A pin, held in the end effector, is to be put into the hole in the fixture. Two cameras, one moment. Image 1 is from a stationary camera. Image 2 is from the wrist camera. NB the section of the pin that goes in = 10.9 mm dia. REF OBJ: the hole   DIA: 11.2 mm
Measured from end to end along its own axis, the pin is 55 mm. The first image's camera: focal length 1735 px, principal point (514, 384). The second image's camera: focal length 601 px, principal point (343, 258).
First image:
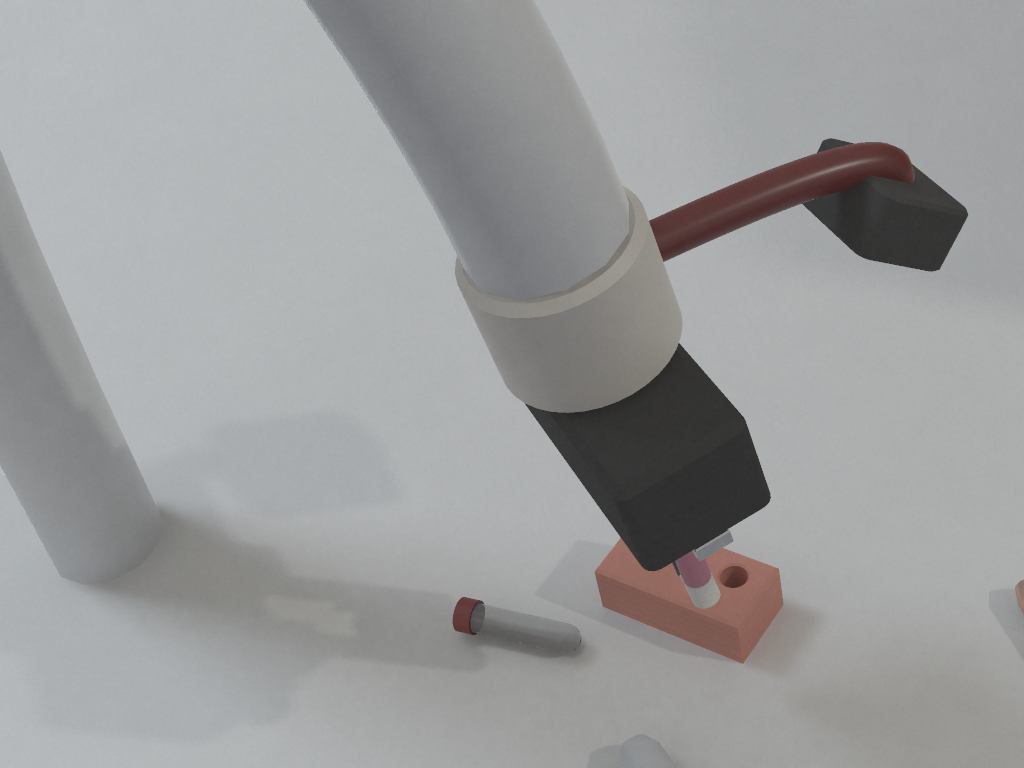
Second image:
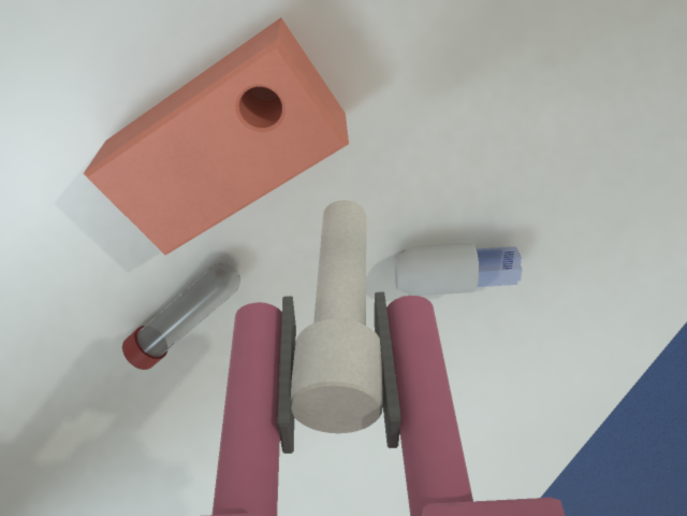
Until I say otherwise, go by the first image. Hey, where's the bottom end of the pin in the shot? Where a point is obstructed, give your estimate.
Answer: (706, 596)
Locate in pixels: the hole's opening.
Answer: (733, 575)
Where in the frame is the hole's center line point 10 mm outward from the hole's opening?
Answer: (731, 558)
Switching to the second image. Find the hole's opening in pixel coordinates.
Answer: (260, 108)
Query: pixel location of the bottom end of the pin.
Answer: (344, 217)
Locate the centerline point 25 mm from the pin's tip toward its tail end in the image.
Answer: (341, 291)
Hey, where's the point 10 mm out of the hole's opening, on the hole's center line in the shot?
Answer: (257, 123)
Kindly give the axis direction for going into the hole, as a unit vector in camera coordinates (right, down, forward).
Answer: [-0.04, -0.57, 0.82]
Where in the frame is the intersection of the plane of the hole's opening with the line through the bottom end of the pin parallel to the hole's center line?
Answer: (341, 177)
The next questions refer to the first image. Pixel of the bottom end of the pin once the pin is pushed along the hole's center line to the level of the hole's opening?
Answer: (712, 632)
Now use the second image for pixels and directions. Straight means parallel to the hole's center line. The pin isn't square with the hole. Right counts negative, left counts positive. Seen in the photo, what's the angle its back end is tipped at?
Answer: 3°
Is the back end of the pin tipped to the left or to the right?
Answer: left
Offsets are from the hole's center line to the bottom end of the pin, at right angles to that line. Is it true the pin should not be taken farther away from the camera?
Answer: Yes
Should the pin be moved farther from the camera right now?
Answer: No
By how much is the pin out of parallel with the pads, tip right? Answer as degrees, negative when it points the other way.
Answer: 4
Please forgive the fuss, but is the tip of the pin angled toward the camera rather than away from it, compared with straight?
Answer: Yes
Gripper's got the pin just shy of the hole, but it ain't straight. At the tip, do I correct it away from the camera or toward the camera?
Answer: Away
